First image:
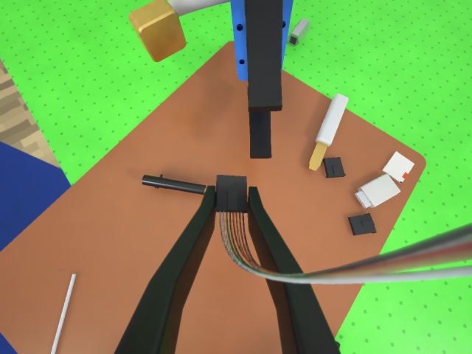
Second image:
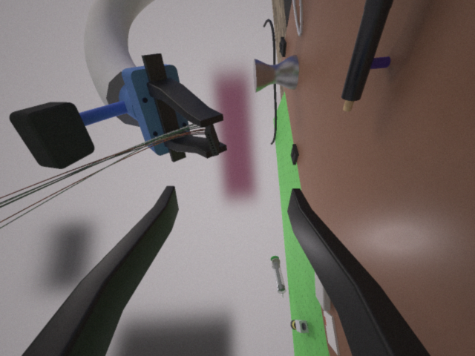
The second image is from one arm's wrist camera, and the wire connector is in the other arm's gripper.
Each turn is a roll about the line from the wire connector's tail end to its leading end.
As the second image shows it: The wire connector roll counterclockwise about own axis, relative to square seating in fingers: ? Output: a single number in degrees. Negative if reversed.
10
